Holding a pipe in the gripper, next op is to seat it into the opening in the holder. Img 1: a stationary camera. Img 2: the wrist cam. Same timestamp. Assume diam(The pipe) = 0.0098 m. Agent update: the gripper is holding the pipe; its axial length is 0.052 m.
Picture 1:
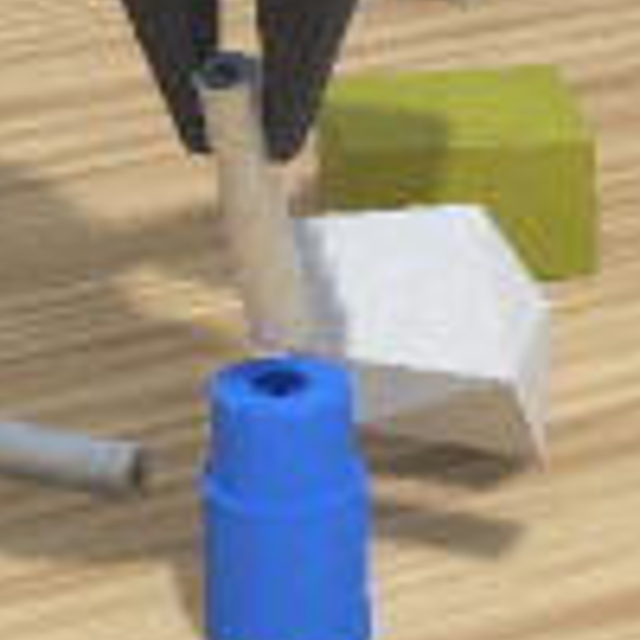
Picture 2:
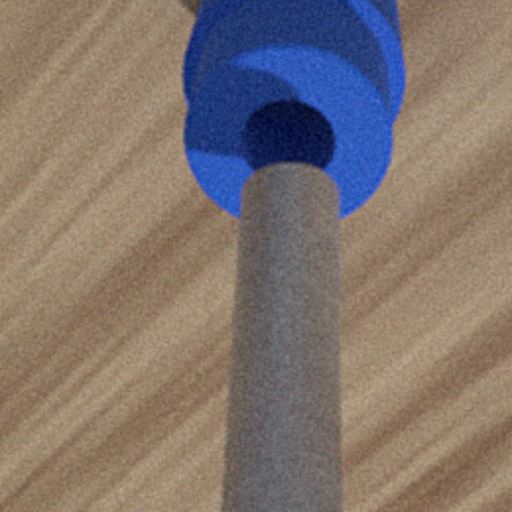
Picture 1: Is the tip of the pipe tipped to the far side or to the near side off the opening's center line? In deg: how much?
far side, 20°

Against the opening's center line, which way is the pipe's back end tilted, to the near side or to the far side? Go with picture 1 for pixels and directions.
near side

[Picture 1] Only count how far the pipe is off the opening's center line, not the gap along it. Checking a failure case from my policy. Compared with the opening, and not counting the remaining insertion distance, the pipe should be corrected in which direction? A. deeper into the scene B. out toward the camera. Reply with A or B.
A

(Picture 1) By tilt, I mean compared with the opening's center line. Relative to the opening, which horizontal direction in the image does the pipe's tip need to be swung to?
Left

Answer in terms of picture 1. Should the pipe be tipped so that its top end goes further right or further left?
right
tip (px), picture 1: x=279, y=330
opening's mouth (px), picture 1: x=279, y=382
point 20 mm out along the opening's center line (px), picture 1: x=276, y=263
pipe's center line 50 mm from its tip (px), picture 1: x=229, y=82
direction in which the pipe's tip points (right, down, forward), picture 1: [0.17, 0.83, 0.53]
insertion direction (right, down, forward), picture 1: [0.04, 0.97, 0.22]
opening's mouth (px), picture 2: x=287, y=142
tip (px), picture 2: x=290, y=195
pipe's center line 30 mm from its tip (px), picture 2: x=282, y=476
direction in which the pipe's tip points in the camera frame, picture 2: [0.02, -0.75, 0.66]
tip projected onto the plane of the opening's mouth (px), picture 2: x=293, y=151
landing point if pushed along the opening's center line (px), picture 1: x=281, y=385

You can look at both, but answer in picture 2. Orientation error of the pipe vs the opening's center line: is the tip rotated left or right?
left

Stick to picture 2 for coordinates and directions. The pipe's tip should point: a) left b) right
b
